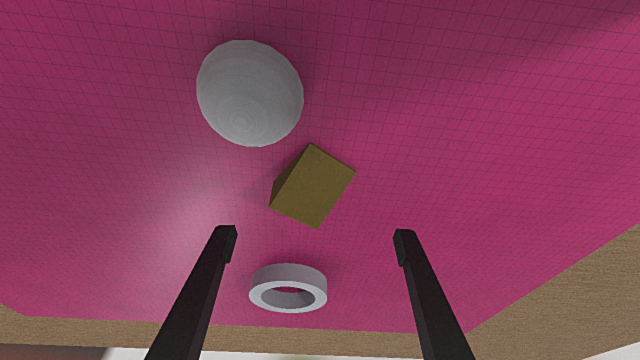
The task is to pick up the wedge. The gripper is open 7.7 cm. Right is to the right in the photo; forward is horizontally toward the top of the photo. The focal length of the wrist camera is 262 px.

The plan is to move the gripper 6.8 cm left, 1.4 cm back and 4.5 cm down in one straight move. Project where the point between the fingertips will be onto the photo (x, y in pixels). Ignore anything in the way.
[213, 186]

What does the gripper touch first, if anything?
Nothing
